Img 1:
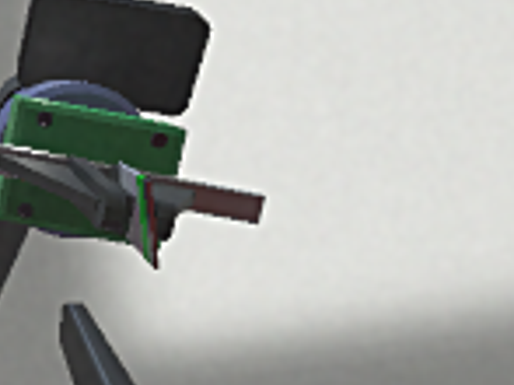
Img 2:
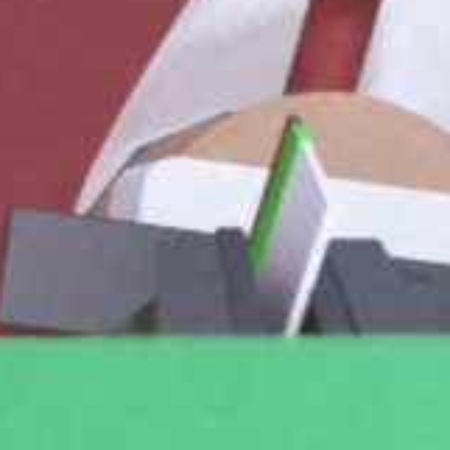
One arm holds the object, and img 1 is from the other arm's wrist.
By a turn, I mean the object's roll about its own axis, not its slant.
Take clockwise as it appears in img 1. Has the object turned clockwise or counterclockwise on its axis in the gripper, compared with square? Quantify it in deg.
Counterclockwise, 17°

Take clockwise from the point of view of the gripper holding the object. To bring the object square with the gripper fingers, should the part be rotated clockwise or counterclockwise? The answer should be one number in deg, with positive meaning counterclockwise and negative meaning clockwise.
+17
